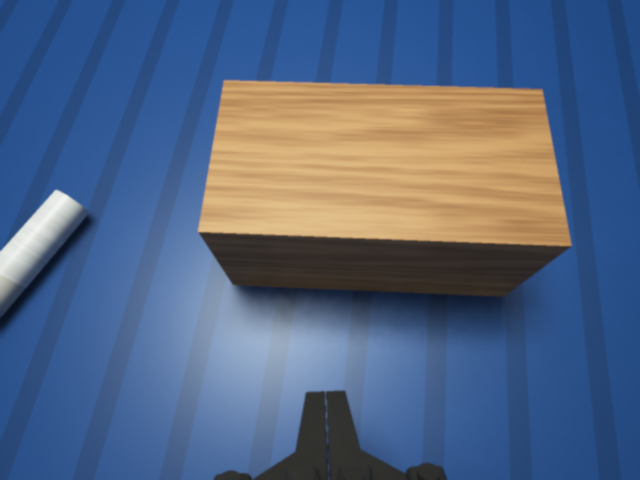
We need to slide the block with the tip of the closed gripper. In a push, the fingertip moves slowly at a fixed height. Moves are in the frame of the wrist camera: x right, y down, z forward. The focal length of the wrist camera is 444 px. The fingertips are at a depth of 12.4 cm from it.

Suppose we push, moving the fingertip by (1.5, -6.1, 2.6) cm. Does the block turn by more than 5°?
No.

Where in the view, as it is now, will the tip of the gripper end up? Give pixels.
(369, 202)

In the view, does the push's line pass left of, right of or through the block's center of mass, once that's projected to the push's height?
Through it

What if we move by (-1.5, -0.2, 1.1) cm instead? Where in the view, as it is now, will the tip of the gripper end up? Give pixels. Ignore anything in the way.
(276, 390)

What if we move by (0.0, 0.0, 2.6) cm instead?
(325, 382)

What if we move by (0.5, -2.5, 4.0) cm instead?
(338, 303)

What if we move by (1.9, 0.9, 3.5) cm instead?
(378, 399)
